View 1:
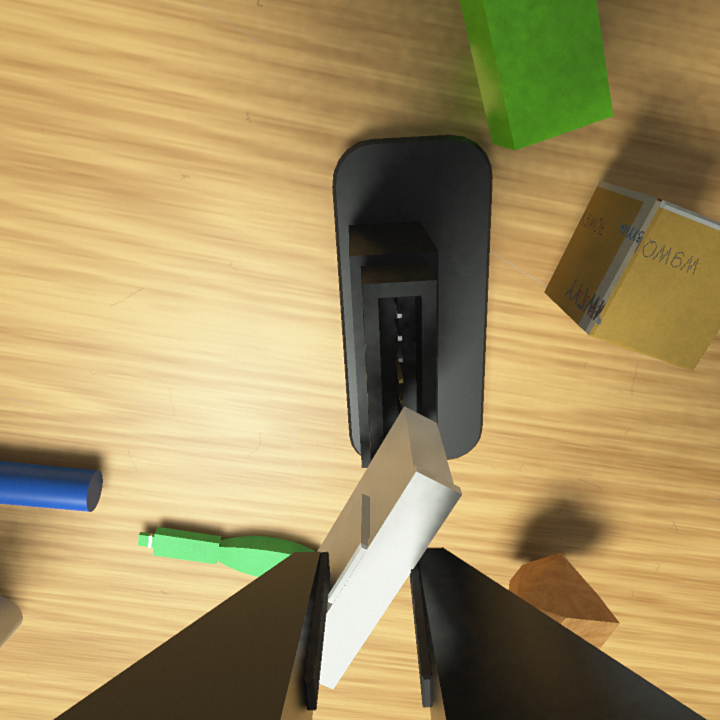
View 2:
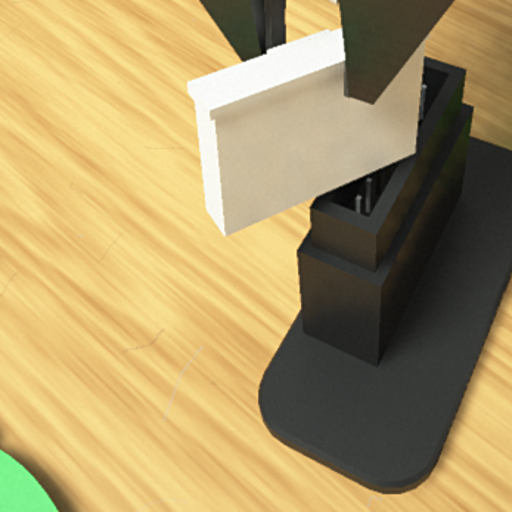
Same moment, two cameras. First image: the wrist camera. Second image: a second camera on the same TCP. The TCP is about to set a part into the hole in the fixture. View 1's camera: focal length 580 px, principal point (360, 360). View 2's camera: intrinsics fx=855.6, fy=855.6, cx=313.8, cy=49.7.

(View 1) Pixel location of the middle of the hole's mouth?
(402, 395)

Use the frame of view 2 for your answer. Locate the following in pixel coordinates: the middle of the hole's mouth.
(393, 133)

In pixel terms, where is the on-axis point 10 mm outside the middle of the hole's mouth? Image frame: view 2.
(395, 95)

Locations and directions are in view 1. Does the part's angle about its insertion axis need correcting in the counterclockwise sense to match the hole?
Yes.

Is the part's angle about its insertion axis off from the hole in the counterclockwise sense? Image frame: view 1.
No.

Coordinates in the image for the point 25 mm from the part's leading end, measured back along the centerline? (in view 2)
(314, 61)

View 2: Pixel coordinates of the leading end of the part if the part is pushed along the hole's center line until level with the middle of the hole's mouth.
(315, 194)

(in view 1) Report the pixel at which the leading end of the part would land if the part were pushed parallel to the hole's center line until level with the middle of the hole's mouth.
(370, 482)

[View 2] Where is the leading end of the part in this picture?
(314, 181)

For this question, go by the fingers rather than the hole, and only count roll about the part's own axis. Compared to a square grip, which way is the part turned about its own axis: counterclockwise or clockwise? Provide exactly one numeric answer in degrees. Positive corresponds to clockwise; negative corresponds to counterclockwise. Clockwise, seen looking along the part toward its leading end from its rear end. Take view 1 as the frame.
31

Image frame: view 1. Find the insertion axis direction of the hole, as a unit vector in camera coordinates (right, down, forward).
[-0.02, -0.41, 0.91]

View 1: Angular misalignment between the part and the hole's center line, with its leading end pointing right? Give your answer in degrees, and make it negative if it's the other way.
1

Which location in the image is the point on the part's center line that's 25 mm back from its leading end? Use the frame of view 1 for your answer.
(371, 580)

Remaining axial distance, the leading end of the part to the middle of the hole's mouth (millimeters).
3.7 mm

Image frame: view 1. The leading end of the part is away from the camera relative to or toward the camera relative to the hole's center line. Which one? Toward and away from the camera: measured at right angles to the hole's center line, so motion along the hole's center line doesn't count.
away

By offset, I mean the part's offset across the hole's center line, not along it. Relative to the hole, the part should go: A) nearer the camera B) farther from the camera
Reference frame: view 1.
A

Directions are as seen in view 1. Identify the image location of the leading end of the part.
(371, 493)

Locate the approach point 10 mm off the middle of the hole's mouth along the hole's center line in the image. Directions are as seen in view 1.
(407, 423)

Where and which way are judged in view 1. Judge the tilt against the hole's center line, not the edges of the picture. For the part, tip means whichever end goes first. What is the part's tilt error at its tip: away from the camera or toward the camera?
The tip is off by 8° away from the camera.

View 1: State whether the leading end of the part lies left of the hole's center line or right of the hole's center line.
left

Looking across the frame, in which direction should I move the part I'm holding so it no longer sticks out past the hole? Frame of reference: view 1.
To the right.
